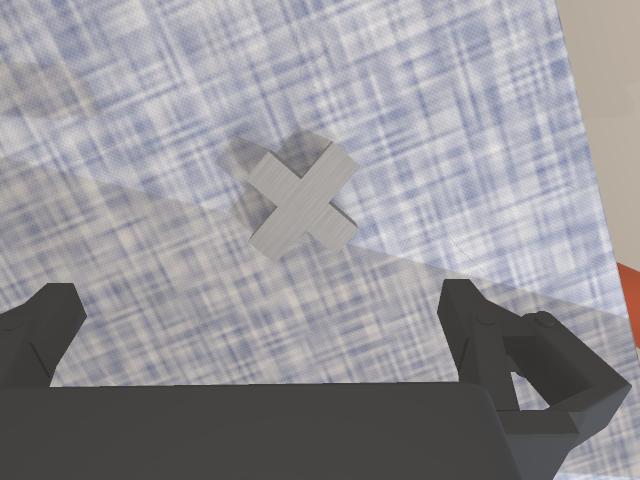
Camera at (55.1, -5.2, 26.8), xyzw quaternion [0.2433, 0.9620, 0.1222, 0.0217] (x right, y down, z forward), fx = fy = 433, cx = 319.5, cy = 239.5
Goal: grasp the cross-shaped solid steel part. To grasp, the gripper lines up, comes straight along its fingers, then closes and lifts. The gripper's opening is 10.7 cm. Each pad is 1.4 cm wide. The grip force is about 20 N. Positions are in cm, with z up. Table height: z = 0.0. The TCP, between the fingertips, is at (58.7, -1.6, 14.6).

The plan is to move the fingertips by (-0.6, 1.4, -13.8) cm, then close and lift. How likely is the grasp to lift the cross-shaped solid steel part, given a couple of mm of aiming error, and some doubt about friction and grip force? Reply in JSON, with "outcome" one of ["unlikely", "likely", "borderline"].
{"outcome": "likely"}

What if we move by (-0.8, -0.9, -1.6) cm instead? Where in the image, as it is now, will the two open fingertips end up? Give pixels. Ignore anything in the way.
(109, 249) and (437, 246)

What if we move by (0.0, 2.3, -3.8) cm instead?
(166, 313) and (437, 310)

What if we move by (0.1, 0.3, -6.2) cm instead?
(156, 252) and (400, 250)

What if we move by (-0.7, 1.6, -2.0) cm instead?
(155, 305) and (461, 302)
